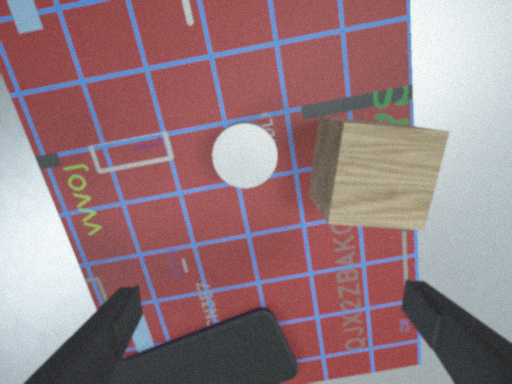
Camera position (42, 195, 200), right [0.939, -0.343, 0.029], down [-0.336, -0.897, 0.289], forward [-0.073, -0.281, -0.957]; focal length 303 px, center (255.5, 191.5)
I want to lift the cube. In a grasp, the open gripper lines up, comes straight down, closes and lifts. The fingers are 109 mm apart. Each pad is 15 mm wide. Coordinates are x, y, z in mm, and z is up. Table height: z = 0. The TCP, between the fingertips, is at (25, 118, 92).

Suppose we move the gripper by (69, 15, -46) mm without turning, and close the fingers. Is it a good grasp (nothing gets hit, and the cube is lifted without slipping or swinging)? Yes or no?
Yes

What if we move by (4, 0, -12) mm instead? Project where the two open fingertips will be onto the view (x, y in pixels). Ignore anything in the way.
(158, 280) and (399, 275)

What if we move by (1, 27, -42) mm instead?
(146, 206) and (354, 203)

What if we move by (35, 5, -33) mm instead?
(222, 229) and (435, 226)
